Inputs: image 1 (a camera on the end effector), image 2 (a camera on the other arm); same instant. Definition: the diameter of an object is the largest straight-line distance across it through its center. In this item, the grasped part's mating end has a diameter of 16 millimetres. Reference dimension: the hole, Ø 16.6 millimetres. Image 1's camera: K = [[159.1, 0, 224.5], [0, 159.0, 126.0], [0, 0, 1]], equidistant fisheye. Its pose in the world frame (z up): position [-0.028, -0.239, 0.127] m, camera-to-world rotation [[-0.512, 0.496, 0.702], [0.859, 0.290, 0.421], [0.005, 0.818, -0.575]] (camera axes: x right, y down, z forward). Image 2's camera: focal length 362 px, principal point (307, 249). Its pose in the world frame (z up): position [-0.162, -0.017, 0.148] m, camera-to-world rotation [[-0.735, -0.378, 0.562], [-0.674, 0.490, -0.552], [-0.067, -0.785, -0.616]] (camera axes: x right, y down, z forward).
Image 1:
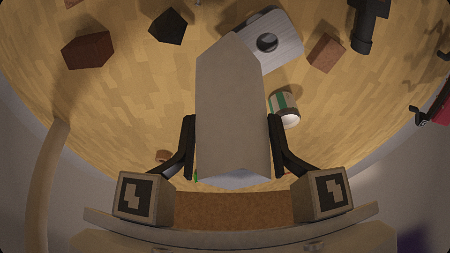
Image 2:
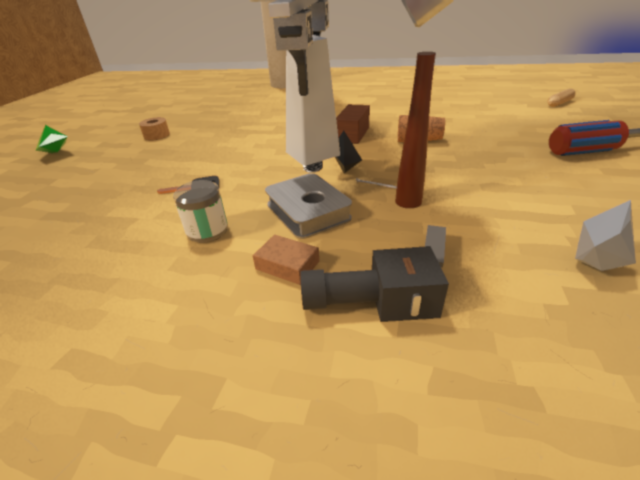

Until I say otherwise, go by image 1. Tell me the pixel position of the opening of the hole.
(267, 43)
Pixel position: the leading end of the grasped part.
(228, 52)
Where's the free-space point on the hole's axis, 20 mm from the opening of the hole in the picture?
(273, 55)
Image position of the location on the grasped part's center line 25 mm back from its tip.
(229, 71)
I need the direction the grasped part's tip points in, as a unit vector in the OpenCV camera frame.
[-0.02, -0.81, 0.58]
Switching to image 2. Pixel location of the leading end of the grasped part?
(313, 168)
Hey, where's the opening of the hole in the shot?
(313, 197)
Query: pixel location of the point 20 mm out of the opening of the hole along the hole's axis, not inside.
(311, 172)
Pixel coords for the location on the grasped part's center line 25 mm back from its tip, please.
(311, 137)
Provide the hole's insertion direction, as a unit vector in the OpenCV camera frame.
[0.07, 0.79, 0.62]
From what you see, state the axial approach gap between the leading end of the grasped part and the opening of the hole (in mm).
8.4
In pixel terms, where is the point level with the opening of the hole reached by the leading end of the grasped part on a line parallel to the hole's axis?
(313, 178)
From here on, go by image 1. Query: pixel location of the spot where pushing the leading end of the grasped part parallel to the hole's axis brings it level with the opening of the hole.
(227, 47)
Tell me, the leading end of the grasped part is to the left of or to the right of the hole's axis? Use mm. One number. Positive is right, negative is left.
-30.0
